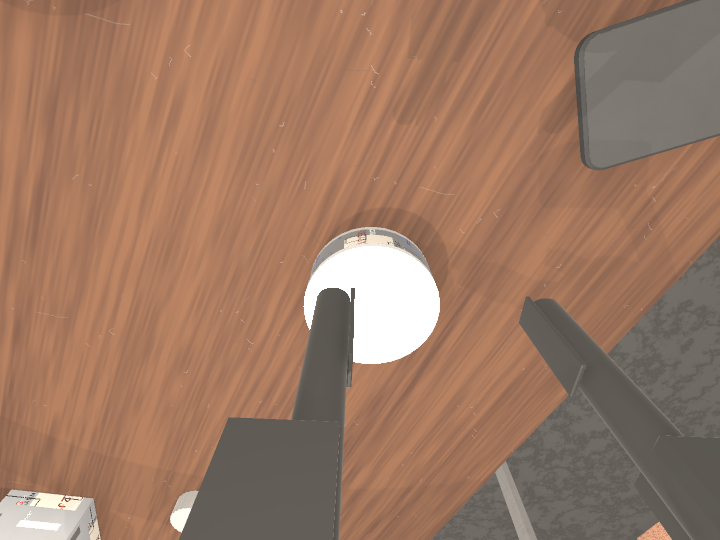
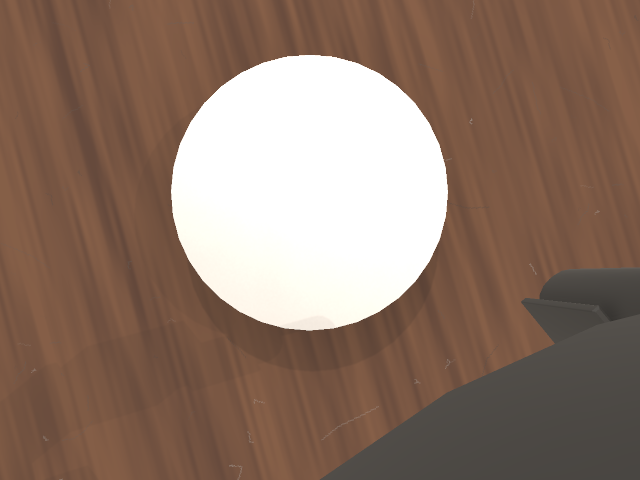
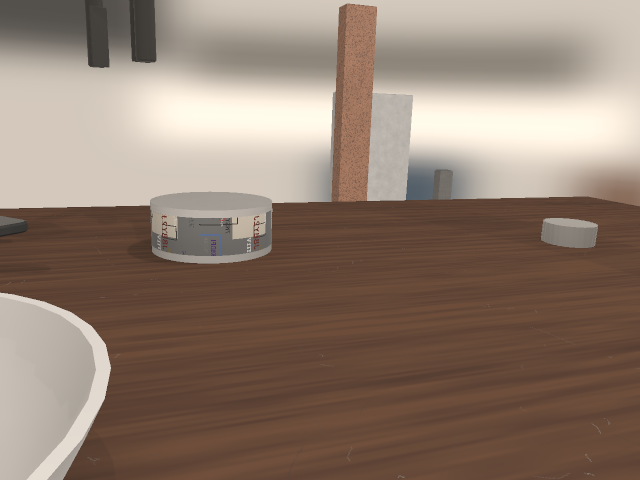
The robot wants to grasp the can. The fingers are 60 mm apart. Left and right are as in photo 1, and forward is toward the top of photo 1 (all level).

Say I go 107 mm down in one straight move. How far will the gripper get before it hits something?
All the way
